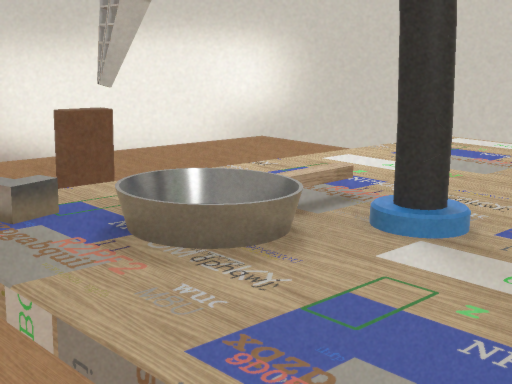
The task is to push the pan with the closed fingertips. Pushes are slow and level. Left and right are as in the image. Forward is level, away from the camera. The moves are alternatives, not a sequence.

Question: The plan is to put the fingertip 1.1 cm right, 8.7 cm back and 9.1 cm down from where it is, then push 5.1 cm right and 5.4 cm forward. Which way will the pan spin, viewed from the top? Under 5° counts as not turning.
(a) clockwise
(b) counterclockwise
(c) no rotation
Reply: a

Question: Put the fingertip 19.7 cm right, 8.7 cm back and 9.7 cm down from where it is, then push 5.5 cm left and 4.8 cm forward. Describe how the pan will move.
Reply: It slides, and turns counterclockwise by about 25° (seen from above).

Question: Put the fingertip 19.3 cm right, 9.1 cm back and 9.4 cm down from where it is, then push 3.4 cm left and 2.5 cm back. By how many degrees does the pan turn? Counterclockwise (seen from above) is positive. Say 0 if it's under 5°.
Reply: -17
